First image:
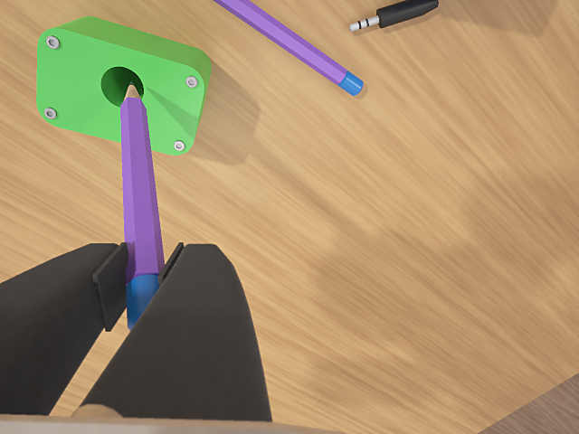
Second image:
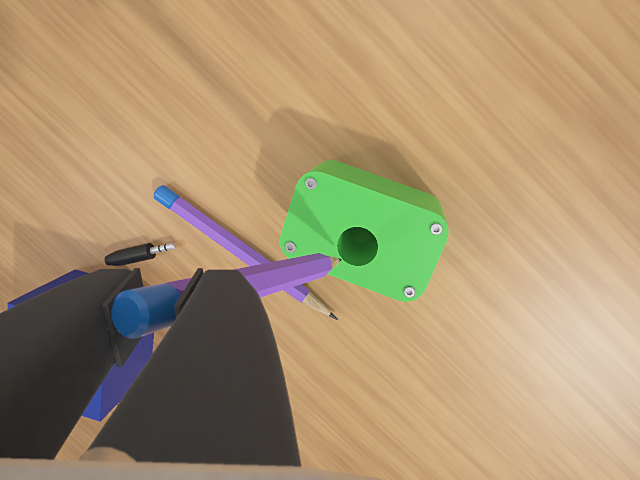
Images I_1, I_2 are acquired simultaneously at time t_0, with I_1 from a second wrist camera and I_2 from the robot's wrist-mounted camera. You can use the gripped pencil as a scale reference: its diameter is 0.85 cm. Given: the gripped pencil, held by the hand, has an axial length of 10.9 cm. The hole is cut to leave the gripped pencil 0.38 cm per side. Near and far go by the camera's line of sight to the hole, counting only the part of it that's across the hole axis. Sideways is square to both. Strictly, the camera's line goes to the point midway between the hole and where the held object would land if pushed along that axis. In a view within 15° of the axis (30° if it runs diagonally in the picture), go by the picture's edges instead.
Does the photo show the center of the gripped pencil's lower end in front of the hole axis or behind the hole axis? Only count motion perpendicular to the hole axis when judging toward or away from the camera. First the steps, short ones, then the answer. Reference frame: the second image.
The second image: leading end at (340, 259), hole at (357, 246)
The first image: leading end at (131, 82), hole at (122, 87)
Let g be the gap along the axis, d the offset away from the second image's camera, and s the offset to the right in the second image
s ≈ -4.1 mm
In the second image it looks 7.0 mm out along the axis: 0.31 g + 0.95 d + 0.03 s = 7.0
In the first image it looks -3.8 mm out along the axis: 0.36 g - 0.8 d + 0.47 s = -3.8
Solving: g = 6.6 mm, d = 5.3 mm
Answer: Behind
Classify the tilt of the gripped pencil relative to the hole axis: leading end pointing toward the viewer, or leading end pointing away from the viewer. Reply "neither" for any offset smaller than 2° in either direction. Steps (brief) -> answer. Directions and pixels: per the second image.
Leading end at (340, 259)
50 mm back along its center line: (282, 275)
If it were straight, that would be at (316, 314)
The difference has a component of 20.0 px toward the viewer
At about 3.15 px/mm, that's 20.0 / 3.15 = 6.3 mm
Its tail end leans asin(6.3 / 50) = 7° that way, so its leading end points away from the viewer
Answer: Away
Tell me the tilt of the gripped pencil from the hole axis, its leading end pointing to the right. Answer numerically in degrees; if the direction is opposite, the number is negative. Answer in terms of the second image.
16
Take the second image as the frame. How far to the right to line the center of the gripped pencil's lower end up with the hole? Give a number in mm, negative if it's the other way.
4.1
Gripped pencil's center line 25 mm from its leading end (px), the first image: (134, 115)
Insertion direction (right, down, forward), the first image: [-0.08, -0.52, 0.85]
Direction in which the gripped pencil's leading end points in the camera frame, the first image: [-0.29, -0.66, 0.69]
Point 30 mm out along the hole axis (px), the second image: (347, 272)
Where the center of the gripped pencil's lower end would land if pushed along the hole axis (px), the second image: (342, 254)
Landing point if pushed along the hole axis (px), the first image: (135, 77)
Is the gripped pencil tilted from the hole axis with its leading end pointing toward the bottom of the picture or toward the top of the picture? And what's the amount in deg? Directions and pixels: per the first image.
12° up
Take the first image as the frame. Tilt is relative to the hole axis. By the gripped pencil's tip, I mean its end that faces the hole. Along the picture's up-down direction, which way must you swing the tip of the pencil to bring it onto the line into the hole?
Downward
